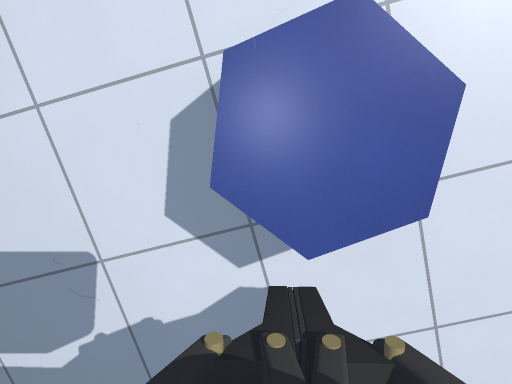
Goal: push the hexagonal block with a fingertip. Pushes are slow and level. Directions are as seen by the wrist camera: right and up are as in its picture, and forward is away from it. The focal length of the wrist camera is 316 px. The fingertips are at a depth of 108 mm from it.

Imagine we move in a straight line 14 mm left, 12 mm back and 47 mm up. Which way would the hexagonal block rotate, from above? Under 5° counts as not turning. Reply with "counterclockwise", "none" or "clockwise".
clockwise
